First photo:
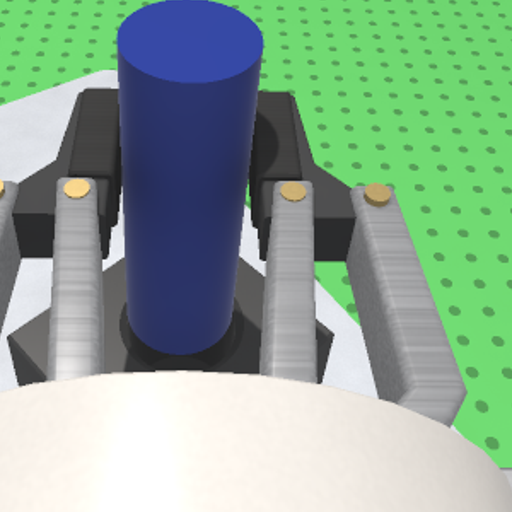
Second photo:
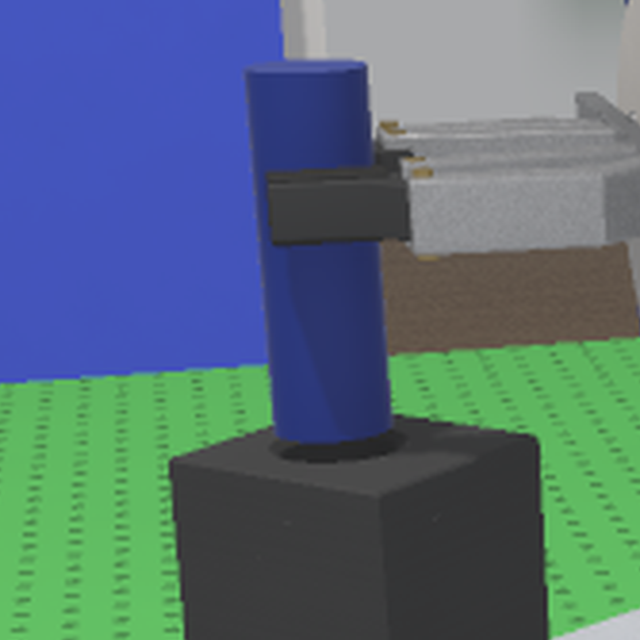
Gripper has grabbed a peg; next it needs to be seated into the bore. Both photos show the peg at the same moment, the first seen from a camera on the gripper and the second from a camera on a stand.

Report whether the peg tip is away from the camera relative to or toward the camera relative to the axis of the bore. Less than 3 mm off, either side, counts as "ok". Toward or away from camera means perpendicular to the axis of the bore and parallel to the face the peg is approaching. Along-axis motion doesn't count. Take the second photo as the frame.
ok
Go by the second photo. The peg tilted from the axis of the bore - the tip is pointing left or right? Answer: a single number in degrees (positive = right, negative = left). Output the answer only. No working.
0
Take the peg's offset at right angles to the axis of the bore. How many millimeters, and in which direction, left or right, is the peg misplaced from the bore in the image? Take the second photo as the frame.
1.0 mm, left
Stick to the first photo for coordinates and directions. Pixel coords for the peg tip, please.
(179, 308)
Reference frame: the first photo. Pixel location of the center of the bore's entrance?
(181, 321)
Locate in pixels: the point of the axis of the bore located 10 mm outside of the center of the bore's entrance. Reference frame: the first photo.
(182, 297)
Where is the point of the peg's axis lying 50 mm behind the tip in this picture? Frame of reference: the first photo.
(185, 165)
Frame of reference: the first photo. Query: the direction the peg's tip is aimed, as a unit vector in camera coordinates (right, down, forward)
[-0.04, 0.74, 0.67]
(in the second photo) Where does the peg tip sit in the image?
(333, 427)
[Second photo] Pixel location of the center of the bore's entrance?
(339, 444)
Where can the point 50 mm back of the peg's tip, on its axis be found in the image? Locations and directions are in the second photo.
(316, 209)
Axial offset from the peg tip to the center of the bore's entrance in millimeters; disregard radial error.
4.2 mm
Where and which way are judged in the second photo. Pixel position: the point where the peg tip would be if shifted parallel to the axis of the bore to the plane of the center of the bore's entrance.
(335, 445)
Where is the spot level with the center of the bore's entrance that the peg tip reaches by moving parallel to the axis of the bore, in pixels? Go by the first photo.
(179, 318)
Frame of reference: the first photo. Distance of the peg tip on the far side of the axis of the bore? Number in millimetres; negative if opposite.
1.0
